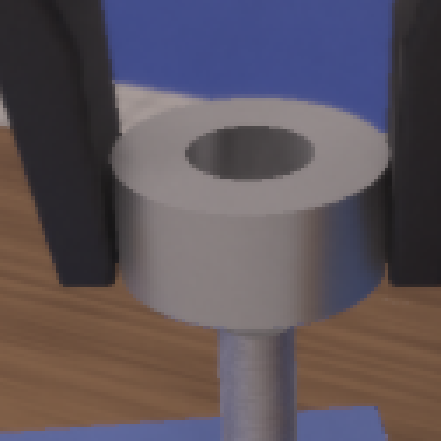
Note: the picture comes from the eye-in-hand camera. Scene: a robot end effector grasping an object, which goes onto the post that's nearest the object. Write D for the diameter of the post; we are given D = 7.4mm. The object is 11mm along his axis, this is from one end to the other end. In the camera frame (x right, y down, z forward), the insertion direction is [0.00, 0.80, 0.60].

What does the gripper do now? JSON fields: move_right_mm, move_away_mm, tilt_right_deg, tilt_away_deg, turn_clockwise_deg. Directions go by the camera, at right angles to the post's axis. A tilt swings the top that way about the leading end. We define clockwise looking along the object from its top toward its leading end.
{"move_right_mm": 0.1, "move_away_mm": 1.6, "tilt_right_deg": 0, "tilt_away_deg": 0, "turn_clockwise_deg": 0}

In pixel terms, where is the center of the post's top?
(256, 317)

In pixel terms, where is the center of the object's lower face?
(254, 264)

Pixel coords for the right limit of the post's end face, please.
(296, 316)

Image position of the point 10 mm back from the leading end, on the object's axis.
(250, 159)

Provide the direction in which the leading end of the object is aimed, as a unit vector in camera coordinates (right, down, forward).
[0.00, 0.80, 0.60]

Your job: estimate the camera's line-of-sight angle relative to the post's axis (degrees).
60

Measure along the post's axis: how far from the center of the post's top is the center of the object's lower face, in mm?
6.4 mm

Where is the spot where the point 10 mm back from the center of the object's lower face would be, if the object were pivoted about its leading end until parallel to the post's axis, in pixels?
(250, 159)

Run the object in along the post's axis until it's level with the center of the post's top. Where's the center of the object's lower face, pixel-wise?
(255, 326)
